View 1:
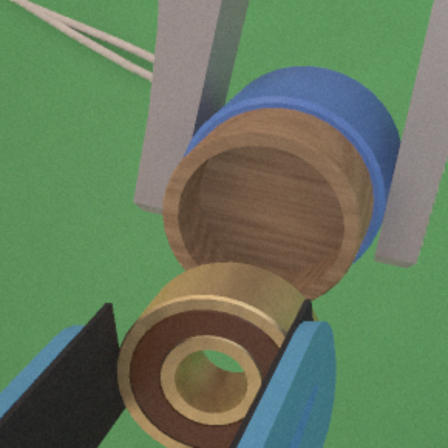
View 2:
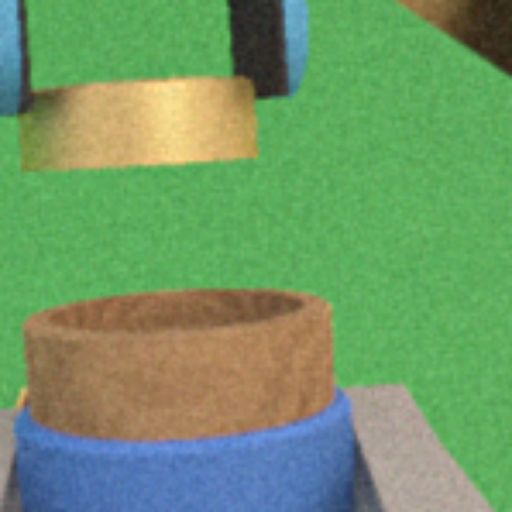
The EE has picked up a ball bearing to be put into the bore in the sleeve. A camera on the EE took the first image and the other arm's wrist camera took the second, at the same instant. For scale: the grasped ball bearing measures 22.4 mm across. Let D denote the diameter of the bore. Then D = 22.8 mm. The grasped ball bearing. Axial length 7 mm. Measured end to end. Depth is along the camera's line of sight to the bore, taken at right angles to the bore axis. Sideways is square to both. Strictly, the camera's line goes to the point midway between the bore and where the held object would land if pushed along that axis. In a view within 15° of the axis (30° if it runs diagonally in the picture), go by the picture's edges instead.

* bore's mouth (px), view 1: [261, 223]
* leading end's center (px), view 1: [234, 342]
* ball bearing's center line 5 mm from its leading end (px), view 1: [219, 369]
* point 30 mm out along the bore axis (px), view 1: [160, 364]
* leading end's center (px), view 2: [139, 163]
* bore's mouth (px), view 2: [176, 309]
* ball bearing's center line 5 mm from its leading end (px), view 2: [136, 110]
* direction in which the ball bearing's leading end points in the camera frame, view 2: [0.06, 0.98, 0.18]
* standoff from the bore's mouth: 0.0129 m
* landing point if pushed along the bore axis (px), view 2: [148, 297]
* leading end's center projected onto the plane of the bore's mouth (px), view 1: [269, 285]
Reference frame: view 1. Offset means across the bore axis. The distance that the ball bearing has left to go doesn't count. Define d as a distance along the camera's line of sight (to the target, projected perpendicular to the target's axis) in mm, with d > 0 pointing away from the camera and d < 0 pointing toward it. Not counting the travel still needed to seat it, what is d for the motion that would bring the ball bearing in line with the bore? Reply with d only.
-7.7
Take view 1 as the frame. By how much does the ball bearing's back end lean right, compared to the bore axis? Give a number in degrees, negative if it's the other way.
0
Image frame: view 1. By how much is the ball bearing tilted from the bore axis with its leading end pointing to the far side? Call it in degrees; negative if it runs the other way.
0
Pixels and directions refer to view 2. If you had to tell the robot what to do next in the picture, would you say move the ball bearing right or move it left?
I'd say move it right.
